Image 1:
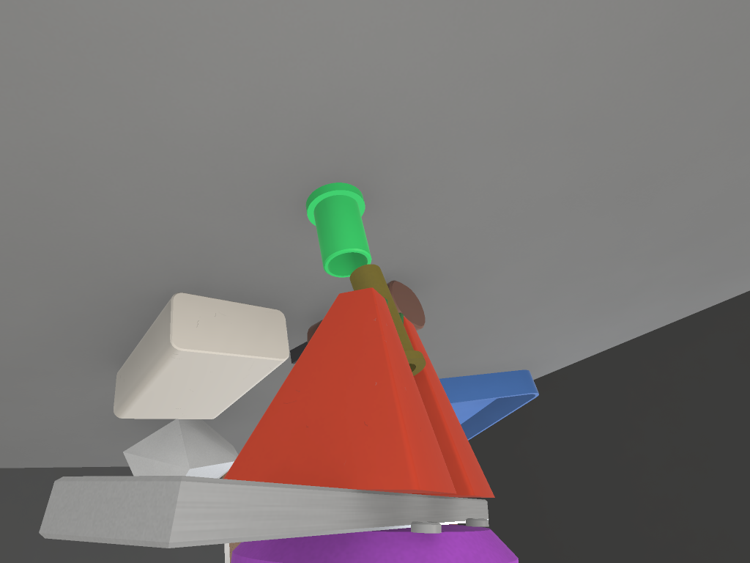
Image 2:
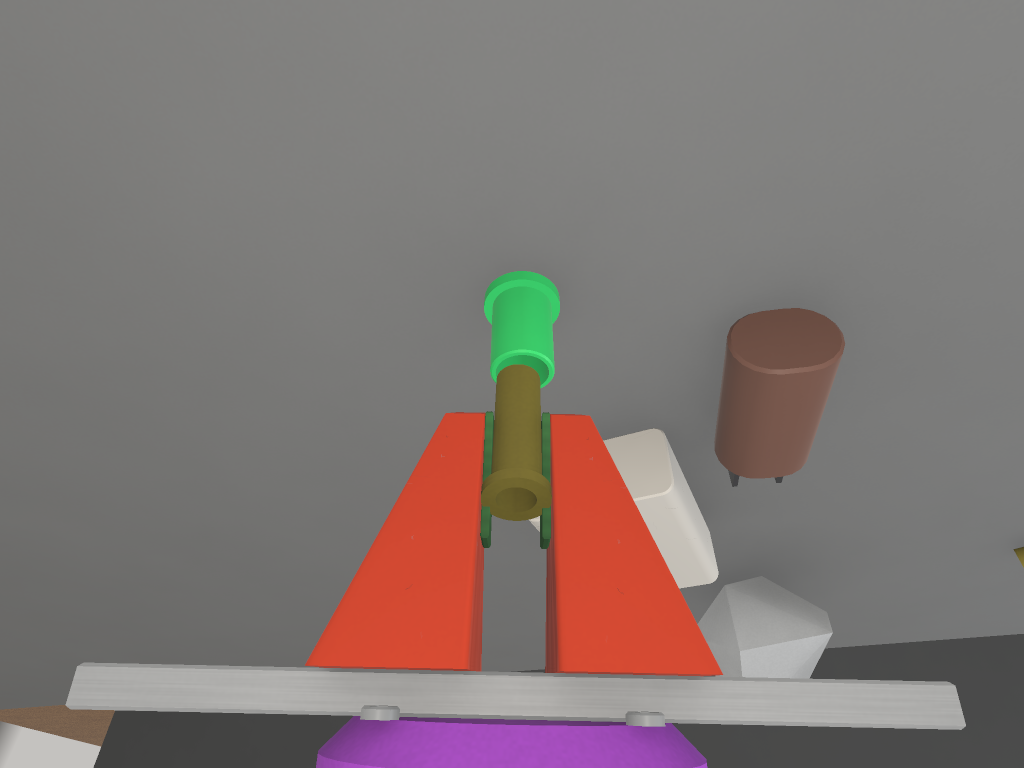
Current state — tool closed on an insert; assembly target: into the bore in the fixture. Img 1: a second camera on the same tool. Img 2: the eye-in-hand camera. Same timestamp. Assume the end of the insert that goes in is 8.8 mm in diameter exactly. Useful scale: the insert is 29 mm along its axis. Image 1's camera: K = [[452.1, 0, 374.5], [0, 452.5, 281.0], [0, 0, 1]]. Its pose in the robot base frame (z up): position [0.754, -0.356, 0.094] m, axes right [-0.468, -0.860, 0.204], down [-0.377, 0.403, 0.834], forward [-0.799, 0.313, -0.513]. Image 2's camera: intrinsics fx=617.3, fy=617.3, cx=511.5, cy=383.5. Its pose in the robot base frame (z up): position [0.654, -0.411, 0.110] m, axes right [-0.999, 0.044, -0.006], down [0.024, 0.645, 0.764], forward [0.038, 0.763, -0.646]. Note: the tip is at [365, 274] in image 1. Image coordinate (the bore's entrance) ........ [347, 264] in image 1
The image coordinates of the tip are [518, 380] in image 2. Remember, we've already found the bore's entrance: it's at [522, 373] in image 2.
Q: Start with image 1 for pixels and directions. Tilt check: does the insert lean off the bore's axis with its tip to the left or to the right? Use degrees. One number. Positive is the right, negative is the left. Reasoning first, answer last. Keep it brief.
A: Tip at [365, 274]
10 mm back along its center line: [376, 304]
If it were straight, that would be at [372, 306]
The difference has a component of 4.2 px to the right
At about 3.86 px/mm, that's 4.2 / 3.86 = 1.1 mm
Its back end leans asin(1.1 / 10) = 6° that way, so its tip points to the left
=> -6

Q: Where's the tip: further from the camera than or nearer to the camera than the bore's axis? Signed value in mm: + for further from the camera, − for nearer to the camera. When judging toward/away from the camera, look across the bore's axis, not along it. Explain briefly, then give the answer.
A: Image 1: tip at [365, 274], bore at [347, 264]
Image 2: tip at [518, 380], bore at [522, 373]
Let g be the gap along the axis, d the offset away from image 1's camera, and s the offset to the right in image 1
s ≈ 4.1 mm
In image 1 it looks 3.7 mm out along the axis: 0.83 g + 0.56 d - 0.01 s = 3.7
In image 2 it looks -0.8 mm across the axis (right is positive): 0.93 d + 0.38 s = -0.8
Solving: g = 6.2 mm, d = -2.5 mm
=> -2.5

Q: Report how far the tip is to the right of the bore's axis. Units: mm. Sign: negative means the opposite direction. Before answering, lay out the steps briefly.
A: Tip at [365, 274], bore at [347, 264]
Gap along the axis ≈ 6.2 mm
Pushed straight in, it lands at [361, 256]
Its miss has a component of 14.7 px to the right
Scale that way ≈ 3.57 px/mm
Offset = 14.7 / 3.57 = 4.1 mm
=> 4.1

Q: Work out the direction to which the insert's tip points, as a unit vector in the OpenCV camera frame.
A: [-0.30, -0.78, 0.55]

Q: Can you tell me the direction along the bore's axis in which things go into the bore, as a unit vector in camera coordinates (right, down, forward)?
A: [-0.20, -0.83, 0.51]

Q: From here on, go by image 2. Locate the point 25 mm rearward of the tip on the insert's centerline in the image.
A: [516, 478]

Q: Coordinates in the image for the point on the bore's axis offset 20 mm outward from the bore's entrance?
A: [522, 451]

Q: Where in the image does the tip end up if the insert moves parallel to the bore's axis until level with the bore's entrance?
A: [518, 358]

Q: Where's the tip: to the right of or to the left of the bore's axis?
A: Left

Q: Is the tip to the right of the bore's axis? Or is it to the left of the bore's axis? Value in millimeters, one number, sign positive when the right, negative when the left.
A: -0.8
